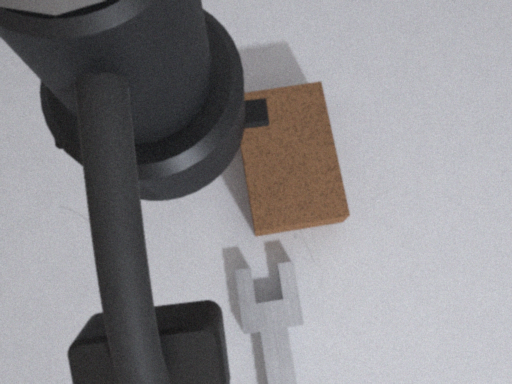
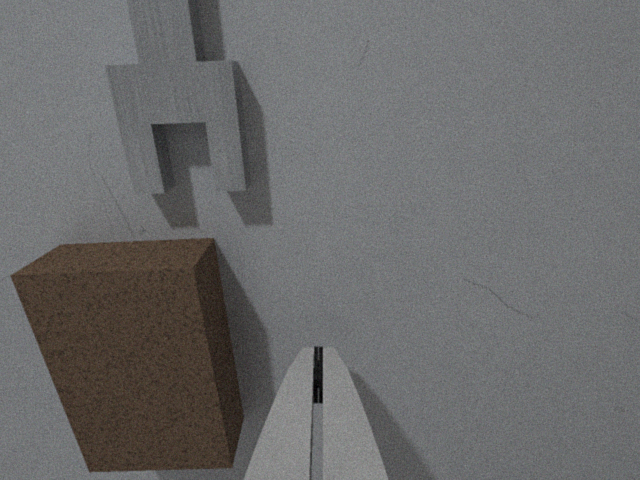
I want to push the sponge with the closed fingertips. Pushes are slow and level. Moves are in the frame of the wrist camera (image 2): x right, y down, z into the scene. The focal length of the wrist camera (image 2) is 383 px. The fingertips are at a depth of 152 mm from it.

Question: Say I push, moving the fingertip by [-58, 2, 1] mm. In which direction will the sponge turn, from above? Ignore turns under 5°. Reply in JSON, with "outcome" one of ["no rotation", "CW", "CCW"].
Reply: {"outcome": "no rotation"}
